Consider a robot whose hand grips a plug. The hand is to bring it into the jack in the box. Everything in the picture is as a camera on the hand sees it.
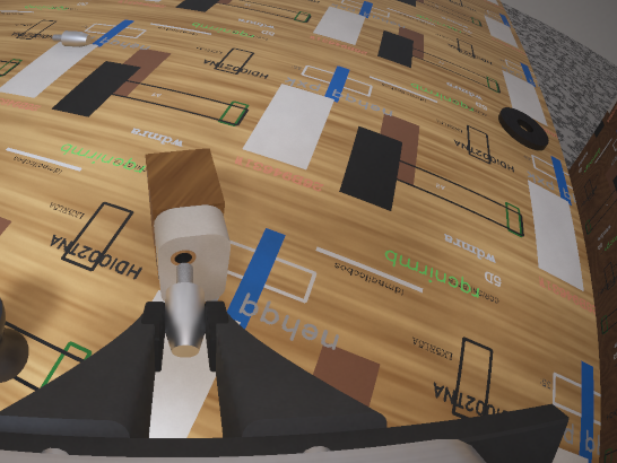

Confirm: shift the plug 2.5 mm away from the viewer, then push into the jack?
Not yet. Swing the plug's rear end 7° to the right and 3° away from the viewer, pivoting on its tip. Then make that move, and slide it straight in.

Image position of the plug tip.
[184, 266]

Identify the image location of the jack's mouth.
[183, 258]

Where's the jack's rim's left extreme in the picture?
[174, 259]

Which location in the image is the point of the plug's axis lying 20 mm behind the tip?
[185, 318]

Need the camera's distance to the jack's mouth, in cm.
15.3 cm

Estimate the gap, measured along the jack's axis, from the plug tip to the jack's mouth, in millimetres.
5.1

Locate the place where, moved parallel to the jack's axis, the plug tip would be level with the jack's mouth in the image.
[182, 253]
